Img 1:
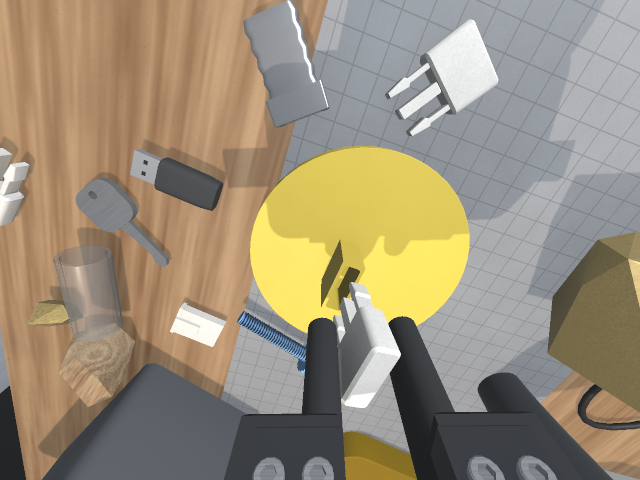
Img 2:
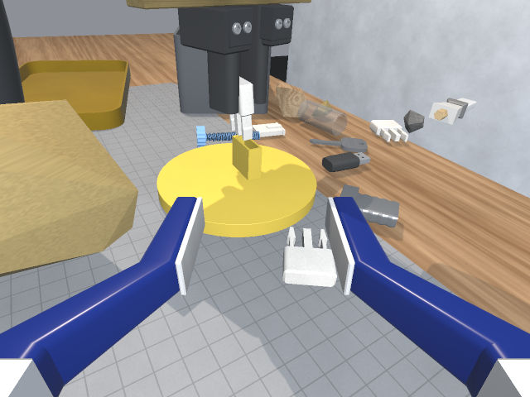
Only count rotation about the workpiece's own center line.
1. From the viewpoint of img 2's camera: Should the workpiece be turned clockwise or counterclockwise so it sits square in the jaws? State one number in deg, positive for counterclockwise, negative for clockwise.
22

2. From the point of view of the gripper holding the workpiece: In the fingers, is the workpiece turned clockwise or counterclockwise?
clockwise
